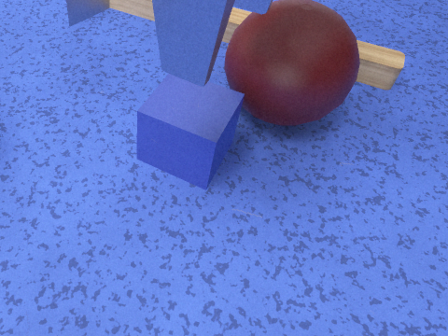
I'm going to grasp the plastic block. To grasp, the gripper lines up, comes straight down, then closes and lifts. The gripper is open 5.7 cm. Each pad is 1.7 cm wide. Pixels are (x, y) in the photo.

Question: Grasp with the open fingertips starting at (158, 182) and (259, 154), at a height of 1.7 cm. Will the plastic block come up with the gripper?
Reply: No.
